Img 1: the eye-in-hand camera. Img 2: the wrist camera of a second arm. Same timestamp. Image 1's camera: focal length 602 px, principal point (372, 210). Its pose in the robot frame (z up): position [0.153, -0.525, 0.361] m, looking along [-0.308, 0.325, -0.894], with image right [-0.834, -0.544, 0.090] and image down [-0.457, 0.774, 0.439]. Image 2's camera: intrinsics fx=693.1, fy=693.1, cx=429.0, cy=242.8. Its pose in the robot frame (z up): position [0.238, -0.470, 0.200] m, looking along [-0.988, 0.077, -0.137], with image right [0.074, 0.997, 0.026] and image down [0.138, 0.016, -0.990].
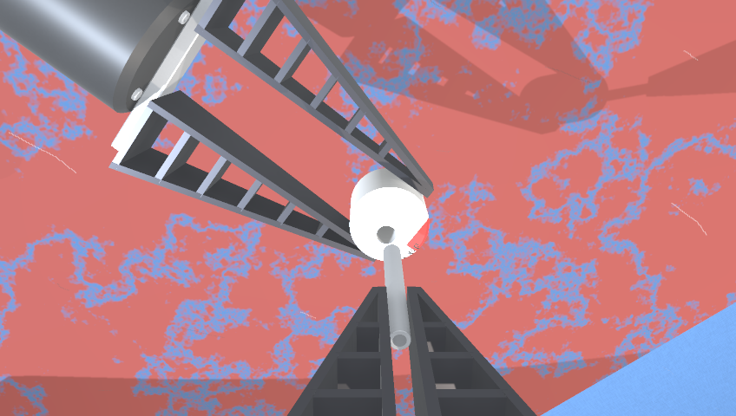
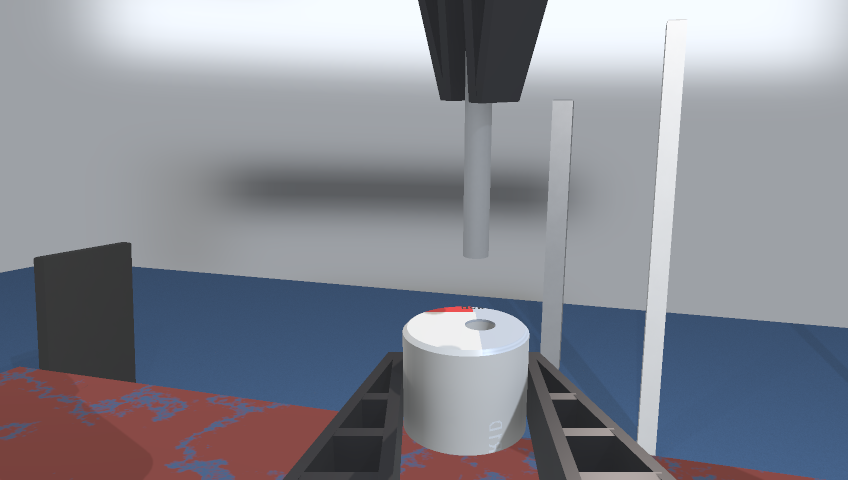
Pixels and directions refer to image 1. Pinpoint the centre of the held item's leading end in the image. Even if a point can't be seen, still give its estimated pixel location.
(391, 252)

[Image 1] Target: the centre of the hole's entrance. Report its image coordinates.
(386, 234)

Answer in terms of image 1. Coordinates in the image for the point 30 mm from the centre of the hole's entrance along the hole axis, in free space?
(389, 269)

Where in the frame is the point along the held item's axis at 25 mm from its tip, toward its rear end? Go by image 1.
(394, 284)

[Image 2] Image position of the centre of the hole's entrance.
(480, 324)

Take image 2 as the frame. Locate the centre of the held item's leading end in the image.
(475, 255)

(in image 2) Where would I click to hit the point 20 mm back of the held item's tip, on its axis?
(477, 173)

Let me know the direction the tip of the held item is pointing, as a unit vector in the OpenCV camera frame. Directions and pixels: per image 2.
[0.00, 0.97, 0.26]

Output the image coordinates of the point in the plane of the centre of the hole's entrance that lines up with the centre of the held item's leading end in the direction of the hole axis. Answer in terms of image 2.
(474, 323)

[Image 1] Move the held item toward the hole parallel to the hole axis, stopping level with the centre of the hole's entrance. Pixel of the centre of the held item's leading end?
(390, 233)

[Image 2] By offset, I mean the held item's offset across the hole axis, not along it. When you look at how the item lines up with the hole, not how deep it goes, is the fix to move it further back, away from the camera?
No

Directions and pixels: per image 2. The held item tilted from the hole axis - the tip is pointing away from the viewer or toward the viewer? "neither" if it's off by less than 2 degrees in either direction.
neither

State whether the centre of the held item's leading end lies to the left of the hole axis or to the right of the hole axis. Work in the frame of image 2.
Left

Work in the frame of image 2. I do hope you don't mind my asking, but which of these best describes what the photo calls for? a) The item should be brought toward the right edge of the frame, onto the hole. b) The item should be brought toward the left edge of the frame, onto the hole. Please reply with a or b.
a
